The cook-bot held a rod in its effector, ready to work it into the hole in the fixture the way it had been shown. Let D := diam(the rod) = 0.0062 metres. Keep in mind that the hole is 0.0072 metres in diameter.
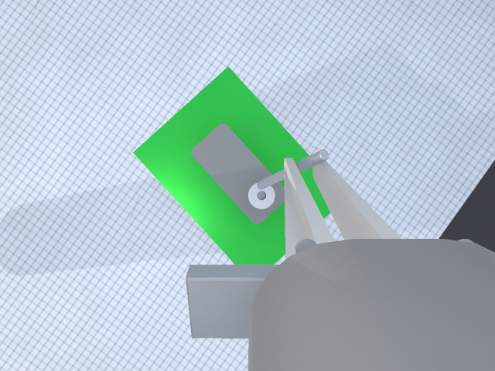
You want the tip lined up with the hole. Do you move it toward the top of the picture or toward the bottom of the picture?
down

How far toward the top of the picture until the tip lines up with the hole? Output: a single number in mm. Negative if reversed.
-7.6

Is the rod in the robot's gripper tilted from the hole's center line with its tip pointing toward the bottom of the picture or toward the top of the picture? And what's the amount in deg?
down, 13 deg

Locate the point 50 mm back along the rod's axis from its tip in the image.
[297, 167]

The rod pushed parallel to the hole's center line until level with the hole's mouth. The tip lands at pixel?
[259, 185]

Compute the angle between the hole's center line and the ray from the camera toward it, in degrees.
4 deg

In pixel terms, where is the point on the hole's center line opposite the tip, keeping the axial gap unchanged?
[262, 195]

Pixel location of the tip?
[260, 185]

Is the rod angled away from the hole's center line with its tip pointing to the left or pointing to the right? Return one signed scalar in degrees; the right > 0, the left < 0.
-24

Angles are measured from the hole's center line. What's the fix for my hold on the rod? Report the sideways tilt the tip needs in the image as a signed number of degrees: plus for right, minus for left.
24°

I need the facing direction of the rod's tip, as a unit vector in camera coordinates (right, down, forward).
[-0.42, 0.22, 0.88]

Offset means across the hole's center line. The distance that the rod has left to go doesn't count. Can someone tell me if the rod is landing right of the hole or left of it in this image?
It's landing left of it.
